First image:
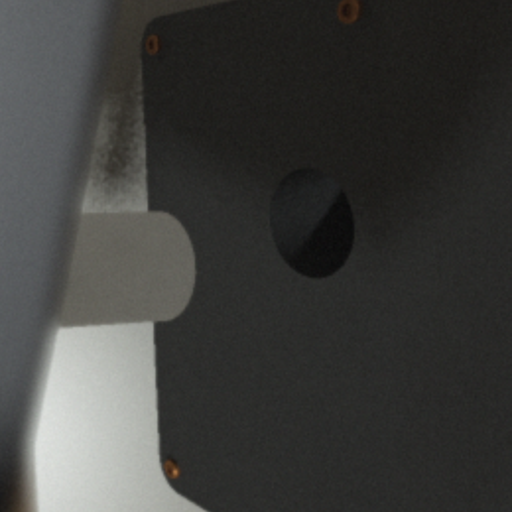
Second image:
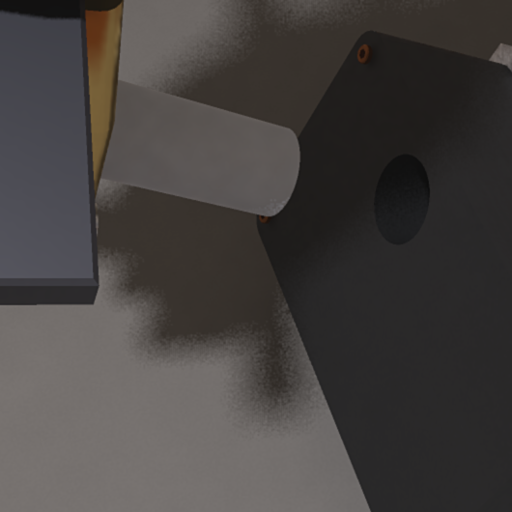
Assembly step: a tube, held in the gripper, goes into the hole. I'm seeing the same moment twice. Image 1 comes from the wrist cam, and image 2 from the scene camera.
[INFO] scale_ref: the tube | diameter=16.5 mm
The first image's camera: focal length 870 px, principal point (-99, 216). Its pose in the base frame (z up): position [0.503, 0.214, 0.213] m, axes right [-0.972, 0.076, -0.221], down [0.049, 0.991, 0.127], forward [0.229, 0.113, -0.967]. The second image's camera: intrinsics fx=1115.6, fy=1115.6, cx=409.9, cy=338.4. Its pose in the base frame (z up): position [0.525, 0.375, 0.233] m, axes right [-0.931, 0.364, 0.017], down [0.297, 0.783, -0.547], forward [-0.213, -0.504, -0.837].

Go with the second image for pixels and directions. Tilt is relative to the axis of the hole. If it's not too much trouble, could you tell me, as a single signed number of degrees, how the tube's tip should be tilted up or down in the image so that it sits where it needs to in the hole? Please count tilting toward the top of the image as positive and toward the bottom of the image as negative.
+5.3°
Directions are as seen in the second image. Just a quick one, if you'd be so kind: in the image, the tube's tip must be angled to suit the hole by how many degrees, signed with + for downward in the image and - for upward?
-5.3°
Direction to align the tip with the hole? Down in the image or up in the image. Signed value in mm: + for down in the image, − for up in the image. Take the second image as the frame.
1.8
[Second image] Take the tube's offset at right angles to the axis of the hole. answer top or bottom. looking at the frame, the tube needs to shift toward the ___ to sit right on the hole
bottom
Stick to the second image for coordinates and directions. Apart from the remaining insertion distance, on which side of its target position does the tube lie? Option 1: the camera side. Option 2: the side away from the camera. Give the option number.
1
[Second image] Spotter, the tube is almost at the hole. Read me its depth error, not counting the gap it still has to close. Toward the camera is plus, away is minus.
+4.7 mm
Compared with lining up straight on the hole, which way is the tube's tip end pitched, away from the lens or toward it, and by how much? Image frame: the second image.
Toward the lens, 2.8°
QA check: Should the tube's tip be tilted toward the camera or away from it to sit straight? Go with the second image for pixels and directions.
The tip should be tilted 2.8° away from the camera.
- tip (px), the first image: (158, 266)
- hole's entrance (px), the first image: (309, 223)
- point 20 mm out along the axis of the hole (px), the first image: (209, 237)
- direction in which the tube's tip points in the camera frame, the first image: [0.93, -0.02, 0.36]
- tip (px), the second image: (276, 172)
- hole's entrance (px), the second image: (401, 199)
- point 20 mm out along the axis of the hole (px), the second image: (319, 187)
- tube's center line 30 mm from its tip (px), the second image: (120, 131)
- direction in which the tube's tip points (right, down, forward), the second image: [0.79, 0.13, 0.59]
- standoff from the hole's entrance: 32.8 mm
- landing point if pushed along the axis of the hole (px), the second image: (416, 192)
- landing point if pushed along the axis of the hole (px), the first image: (330, 240)
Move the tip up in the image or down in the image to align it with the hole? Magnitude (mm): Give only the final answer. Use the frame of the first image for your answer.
up, 3.3 mm
